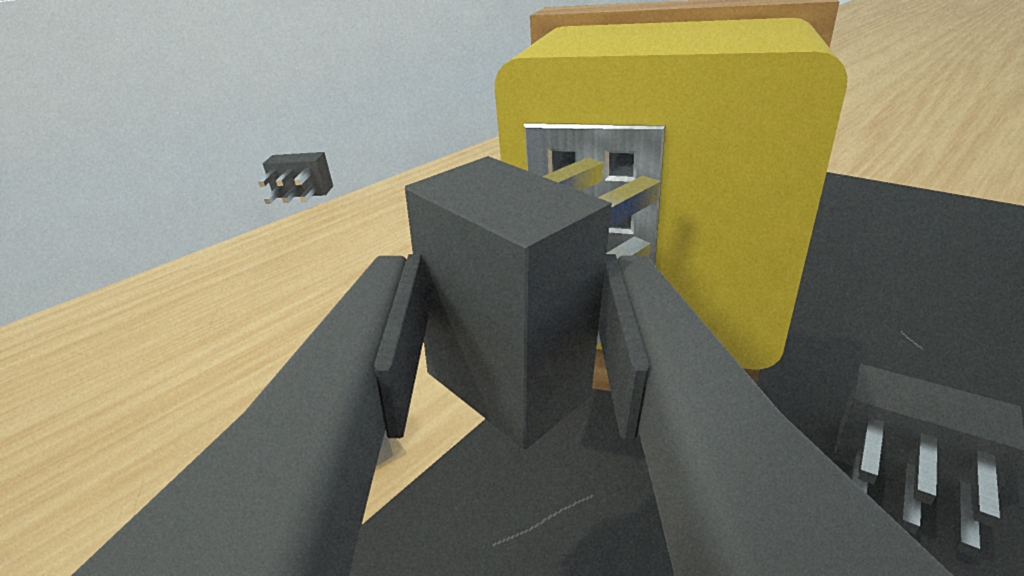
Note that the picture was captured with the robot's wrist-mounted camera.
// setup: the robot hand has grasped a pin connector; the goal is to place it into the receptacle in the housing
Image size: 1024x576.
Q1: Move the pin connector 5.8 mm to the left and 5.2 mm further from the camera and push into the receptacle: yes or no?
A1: No. Tilt the pin connector's rear end 27° to the right and 7° nearer to the camera, pivoting on its leading end. Roll it 5° anticlockwise, as seen from its rear end. Then make that move, and guide it straight in.
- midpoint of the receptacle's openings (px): [591, 217]
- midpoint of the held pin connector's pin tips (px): [614, 237]
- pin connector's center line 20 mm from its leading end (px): [544, 278]
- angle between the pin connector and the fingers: 45°
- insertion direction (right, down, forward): [0.30, -0.53, 0.79]
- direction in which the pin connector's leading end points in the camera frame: [0.71, -0.40, 0.58]
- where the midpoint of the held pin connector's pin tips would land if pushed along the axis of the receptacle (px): [624, 206]
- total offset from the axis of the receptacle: 7.8 mm
